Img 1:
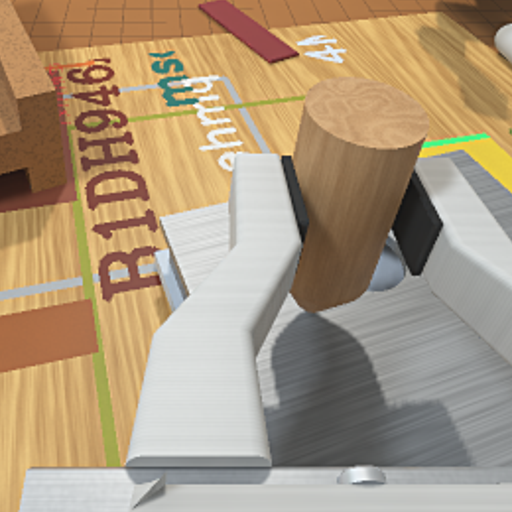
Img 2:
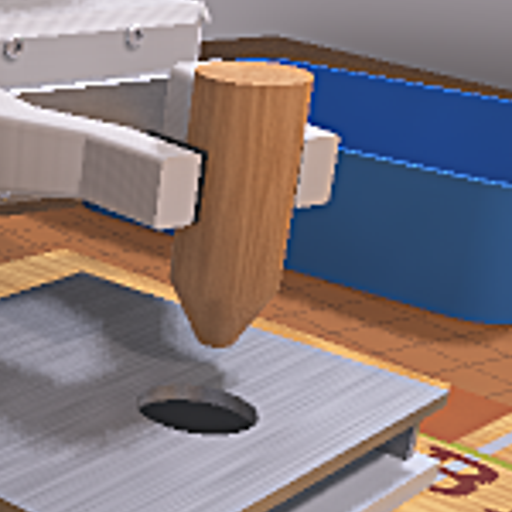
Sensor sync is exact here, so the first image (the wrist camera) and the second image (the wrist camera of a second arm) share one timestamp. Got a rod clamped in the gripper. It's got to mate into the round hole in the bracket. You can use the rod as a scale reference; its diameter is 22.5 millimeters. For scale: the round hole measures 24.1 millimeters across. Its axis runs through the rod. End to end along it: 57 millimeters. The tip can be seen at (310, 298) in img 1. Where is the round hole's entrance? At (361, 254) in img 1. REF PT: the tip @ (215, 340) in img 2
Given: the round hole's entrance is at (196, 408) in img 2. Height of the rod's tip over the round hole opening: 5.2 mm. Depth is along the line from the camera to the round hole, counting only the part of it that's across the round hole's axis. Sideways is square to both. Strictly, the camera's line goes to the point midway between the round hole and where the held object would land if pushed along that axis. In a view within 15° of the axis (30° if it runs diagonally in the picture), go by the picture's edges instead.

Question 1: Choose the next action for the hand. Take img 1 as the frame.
Shift the rod 8.8 mm right and 24.1 mm to the far side. Then push it straight in.
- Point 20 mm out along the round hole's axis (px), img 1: (377, 203)
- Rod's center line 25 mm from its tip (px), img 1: (331, 228)
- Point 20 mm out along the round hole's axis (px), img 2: (211, 315)
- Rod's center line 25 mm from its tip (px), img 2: (231, 229)
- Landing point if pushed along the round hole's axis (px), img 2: (211, 363)
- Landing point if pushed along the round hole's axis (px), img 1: (307, 311)
